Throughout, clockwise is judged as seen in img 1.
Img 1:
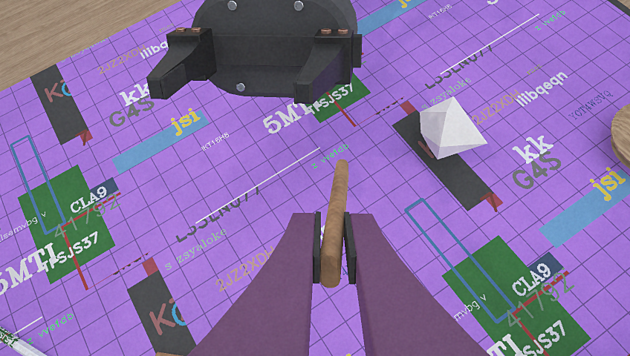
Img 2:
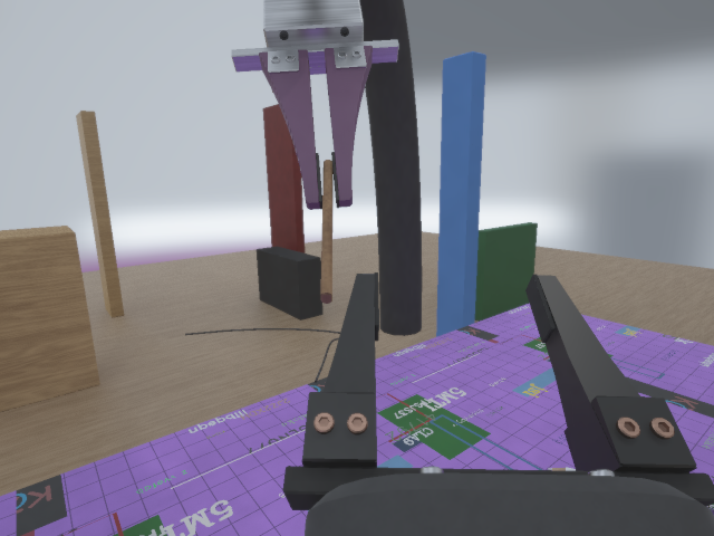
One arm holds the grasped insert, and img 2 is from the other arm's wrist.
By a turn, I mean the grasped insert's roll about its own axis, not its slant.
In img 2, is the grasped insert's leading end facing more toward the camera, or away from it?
Toward
